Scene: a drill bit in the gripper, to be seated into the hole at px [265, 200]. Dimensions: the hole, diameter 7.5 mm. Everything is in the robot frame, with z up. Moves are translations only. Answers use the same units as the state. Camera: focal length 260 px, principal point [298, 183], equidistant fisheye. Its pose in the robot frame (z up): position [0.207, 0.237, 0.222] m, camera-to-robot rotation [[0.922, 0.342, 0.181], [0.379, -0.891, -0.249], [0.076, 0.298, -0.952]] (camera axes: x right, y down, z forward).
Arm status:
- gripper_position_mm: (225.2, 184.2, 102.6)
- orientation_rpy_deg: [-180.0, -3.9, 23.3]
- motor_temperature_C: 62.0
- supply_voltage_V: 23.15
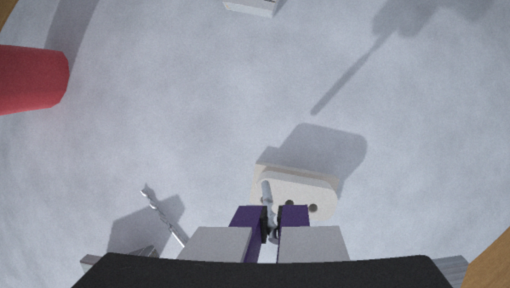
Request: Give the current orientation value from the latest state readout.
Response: [-180.0, -3.9, 23.3]

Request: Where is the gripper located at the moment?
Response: (225.2, 184.2, 102.6)

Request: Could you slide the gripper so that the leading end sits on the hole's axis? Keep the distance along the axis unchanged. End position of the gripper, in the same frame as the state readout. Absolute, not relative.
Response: (230.3, 169.2, 102.6)

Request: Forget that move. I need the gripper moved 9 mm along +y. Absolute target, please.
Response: (225.2, 193.2, 102.6)
